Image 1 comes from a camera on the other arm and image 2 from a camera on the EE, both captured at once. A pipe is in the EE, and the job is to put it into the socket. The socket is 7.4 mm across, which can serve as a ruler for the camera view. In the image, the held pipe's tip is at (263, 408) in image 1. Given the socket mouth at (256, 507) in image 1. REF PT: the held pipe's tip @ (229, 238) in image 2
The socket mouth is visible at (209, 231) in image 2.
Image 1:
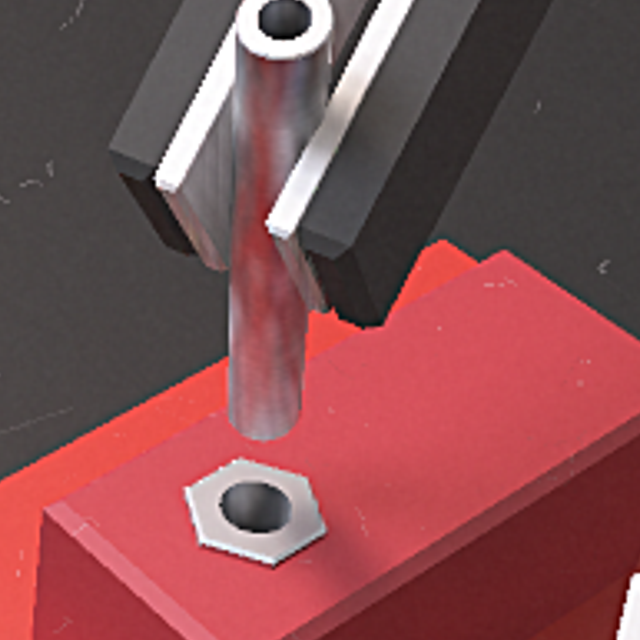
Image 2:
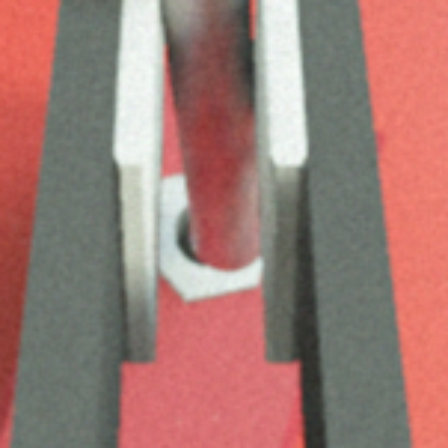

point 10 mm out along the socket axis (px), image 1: (270, 435)
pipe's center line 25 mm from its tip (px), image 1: (271, 265)
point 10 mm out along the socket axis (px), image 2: (209, 218)
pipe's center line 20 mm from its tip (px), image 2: (218, 137)
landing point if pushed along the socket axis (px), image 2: (227, 251)
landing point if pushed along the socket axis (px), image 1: (248, 487)
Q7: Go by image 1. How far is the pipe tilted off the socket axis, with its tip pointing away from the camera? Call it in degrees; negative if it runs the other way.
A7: 18.6
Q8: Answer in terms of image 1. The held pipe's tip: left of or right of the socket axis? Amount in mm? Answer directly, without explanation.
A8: 1.1 mm left
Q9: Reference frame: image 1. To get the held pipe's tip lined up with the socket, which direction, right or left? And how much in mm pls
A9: 1.1 mm right
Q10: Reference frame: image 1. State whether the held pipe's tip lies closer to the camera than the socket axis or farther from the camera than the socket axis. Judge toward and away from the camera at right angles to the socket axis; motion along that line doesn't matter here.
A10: farther
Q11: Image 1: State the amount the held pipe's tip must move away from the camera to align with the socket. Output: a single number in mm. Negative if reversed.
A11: -2.5
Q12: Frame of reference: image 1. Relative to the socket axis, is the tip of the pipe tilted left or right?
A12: right
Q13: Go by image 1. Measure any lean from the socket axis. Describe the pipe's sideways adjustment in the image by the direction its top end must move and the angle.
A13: Right, 3.7°
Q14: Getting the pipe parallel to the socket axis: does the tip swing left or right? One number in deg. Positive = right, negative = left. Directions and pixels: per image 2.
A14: -2.9
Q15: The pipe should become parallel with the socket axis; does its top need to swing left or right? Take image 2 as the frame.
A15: right
